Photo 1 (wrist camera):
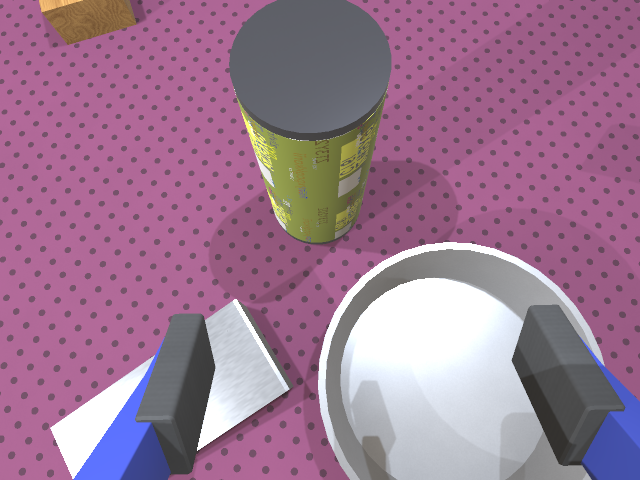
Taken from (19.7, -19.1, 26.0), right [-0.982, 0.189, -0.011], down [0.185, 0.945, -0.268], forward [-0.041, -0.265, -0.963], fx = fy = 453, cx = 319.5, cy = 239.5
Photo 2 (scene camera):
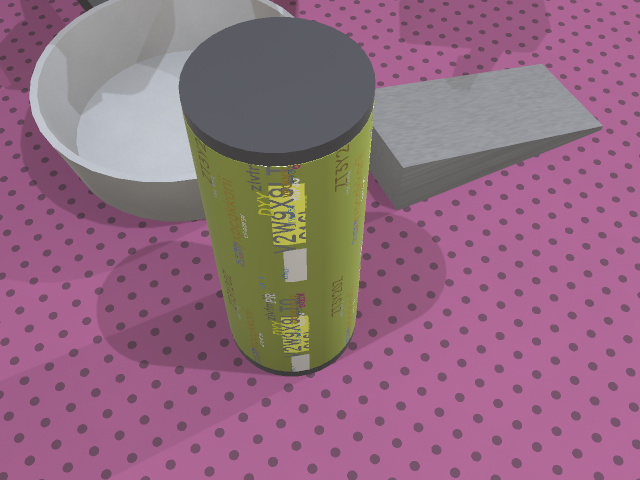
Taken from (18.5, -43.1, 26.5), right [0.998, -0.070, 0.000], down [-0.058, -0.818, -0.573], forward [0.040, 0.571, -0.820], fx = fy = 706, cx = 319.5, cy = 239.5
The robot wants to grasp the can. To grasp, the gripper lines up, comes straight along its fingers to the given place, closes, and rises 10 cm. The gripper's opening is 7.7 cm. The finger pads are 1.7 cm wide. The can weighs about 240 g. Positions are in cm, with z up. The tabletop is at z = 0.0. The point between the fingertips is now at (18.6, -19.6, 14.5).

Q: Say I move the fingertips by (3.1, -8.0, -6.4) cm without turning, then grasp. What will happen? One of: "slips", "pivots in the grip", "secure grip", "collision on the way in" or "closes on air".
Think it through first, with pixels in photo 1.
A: Open fingertips: (151, 176) and (329, 171)
Their height above the table: 8.0 cm
Way in: a finger hits the can at (333, 172).
Answer: collision on the way in
